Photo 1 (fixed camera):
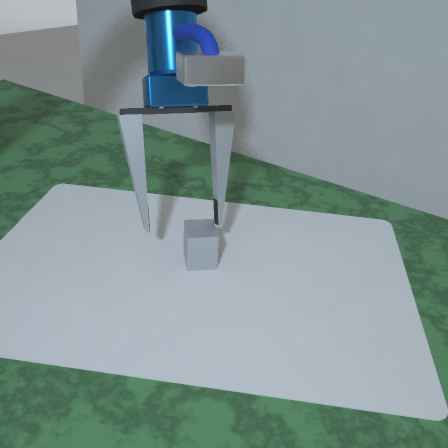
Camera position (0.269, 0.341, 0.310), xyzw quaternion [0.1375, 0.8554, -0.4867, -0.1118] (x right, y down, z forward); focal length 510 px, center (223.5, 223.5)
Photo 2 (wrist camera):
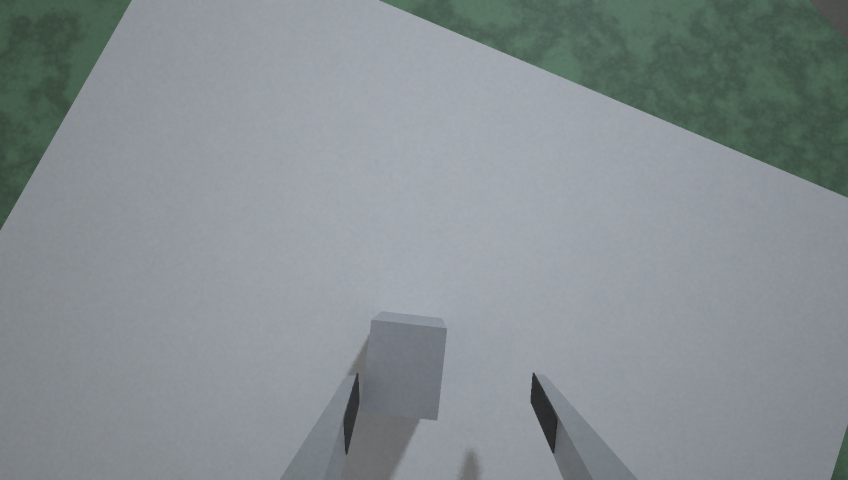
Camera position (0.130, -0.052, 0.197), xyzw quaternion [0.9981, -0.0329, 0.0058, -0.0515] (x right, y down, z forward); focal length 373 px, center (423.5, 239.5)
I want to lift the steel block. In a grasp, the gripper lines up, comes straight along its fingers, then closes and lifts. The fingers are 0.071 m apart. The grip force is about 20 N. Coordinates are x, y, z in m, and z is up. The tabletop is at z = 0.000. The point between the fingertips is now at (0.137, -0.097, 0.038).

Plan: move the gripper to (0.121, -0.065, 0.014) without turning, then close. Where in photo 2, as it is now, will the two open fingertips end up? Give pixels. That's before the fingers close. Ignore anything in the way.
(332, 306) and (478, 306)

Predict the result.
It's held firmly, and lifts cleanly.

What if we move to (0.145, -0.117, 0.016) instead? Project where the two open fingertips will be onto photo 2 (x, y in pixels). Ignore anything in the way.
(386, 416) and (538, 415)

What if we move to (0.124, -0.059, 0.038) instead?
(323, 297) and (492, 296)
